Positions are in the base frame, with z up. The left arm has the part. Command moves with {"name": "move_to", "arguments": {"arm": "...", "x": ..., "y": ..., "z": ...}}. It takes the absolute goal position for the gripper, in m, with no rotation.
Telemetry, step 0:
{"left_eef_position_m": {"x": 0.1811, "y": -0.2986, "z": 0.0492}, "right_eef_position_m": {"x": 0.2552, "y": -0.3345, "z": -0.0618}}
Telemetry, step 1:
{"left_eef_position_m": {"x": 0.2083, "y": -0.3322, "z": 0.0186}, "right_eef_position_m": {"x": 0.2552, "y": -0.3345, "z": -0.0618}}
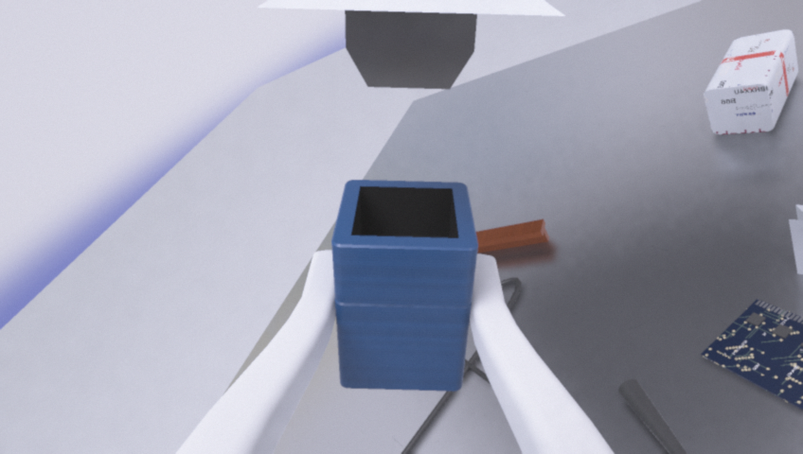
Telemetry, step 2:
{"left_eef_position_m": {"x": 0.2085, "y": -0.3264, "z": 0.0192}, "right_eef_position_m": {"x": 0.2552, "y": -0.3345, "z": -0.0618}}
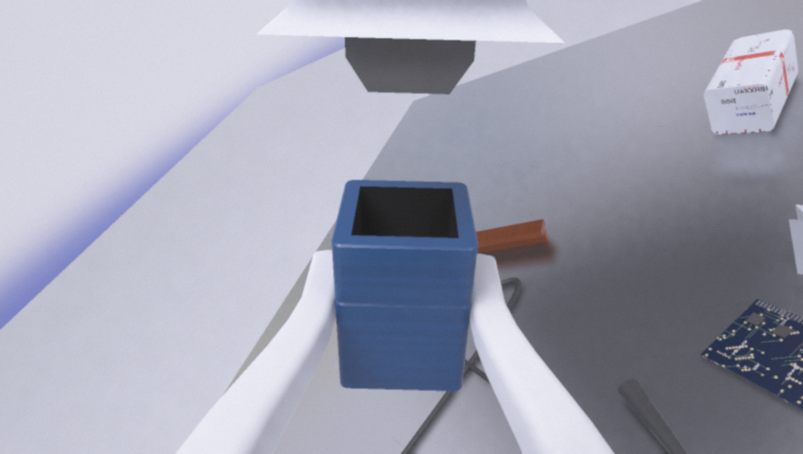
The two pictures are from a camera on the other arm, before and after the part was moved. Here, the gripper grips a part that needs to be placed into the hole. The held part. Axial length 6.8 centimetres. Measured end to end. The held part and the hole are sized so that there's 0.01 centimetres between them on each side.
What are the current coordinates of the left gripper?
{"x": 0.2085, "y": -0.3264, "z": 0.0192}

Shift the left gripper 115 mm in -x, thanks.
{"name": "move_to", "arguments": {"arm": "left", "x": 0.0935, "y": -0.3264, "z": 0.0192}}

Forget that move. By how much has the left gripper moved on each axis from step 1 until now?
{"x": 0.0002, "y": 0.0058, "z": 0.0006}
